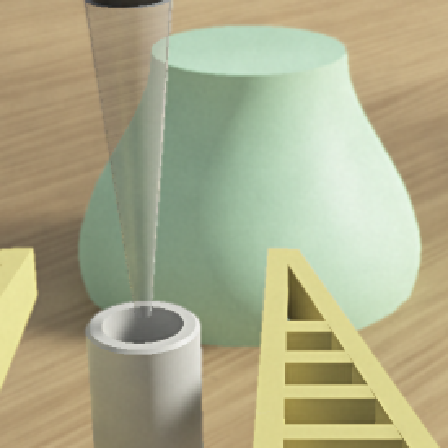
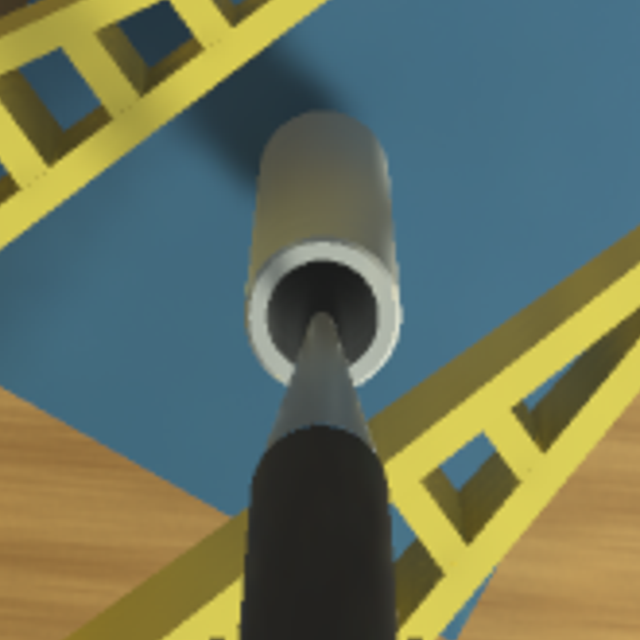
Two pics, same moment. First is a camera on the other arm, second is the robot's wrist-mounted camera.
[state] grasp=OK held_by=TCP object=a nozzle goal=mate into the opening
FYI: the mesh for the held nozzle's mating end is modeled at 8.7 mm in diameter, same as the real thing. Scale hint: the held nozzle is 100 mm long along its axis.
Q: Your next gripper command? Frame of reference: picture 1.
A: It's lined up and straight, so push it straight in.
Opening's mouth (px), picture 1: (143, 324)
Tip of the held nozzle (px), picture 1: (142, 314)
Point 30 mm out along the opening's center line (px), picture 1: (130, 59)
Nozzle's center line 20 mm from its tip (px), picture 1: (134, 141)
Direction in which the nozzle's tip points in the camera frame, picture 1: [-0.01, 0.91, 0.41]
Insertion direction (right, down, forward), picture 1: [-0.01, 0.91, 0.41]
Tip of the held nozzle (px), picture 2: (321, 323)
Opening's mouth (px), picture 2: (322, 316)
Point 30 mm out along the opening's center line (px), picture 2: (321, 453)
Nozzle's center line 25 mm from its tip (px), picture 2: (320, 435)
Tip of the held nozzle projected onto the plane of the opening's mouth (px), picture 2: (321, 317)
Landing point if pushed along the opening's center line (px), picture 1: (143, 324)
